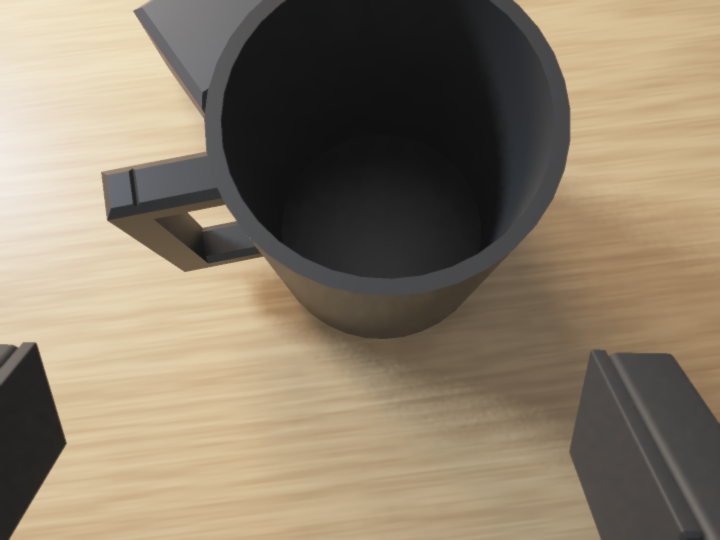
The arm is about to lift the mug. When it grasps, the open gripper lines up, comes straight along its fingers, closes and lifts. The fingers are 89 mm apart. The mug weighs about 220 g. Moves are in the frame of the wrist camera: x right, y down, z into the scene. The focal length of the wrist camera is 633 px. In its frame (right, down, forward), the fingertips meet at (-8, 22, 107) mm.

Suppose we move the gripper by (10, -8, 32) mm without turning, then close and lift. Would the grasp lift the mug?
No

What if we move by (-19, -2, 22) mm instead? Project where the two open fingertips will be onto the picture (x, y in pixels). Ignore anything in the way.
(15, 363) and (447, 370)

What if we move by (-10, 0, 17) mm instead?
(44, 377) and (497, 384)

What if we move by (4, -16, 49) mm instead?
(163, 293) and (524, 297)

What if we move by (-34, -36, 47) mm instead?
(5, 208) and (369, 211)

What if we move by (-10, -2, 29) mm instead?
(74, 357) and (486, 363)
